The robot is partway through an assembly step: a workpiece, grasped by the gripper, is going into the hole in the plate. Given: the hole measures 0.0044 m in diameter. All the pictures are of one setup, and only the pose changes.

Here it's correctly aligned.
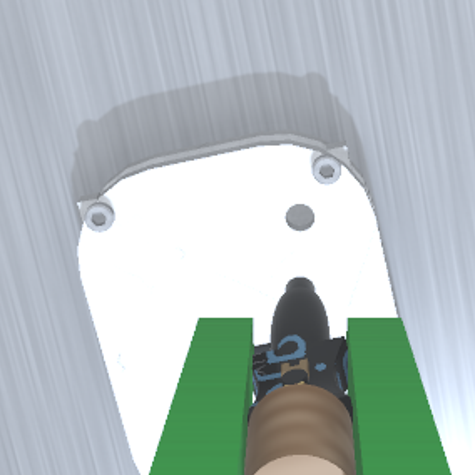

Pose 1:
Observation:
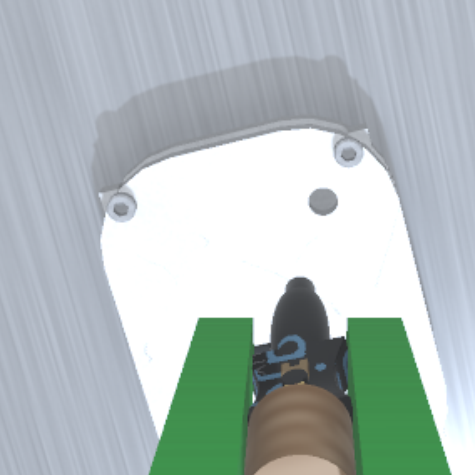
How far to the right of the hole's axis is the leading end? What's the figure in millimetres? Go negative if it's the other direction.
-3.5

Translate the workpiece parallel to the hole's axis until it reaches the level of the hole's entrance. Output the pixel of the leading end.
[300, 218]

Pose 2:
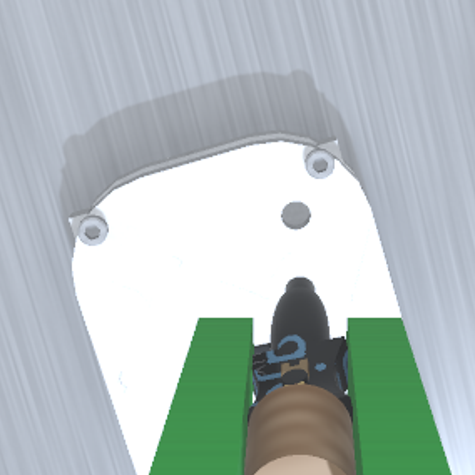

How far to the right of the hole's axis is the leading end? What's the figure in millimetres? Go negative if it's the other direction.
-1.4

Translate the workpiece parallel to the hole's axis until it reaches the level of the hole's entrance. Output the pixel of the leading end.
[289, 230]

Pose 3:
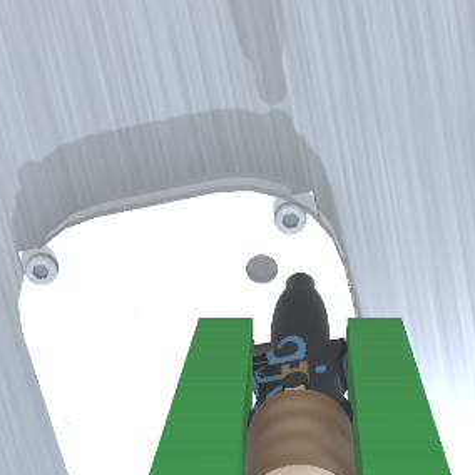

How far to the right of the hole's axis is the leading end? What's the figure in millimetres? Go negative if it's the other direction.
5.1

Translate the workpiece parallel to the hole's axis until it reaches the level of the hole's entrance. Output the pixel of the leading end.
[300, 253]

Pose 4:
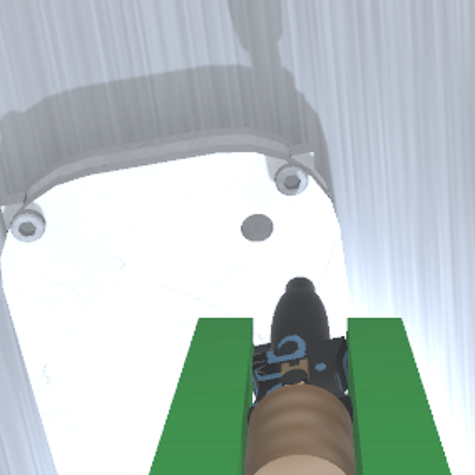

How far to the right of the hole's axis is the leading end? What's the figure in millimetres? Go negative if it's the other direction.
4.2

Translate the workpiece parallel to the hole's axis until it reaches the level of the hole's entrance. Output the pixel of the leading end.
[292, 249]

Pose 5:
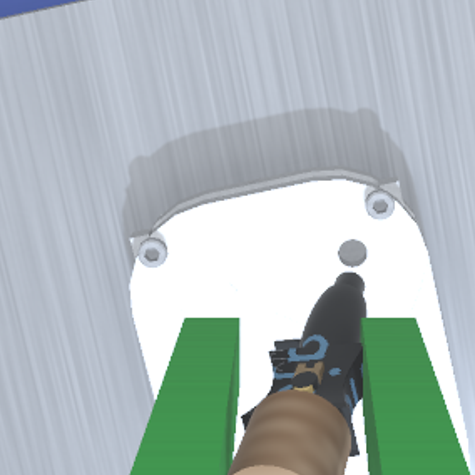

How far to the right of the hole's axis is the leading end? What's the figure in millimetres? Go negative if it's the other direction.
-0.9

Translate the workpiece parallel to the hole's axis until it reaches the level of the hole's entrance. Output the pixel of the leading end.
[343, 221]

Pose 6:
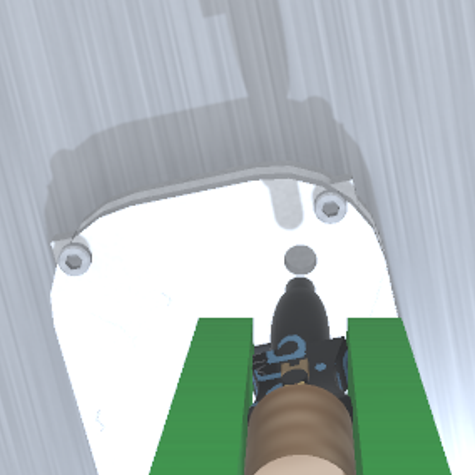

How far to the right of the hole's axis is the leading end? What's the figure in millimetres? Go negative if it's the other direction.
0.0

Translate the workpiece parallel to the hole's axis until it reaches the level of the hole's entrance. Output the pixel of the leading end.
[300, 269]

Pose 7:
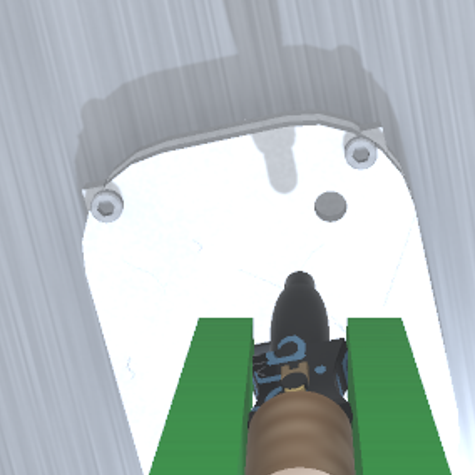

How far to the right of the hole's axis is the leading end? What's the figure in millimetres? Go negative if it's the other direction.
-4.4

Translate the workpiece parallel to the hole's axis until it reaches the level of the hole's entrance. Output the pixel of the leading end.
[299, 255]
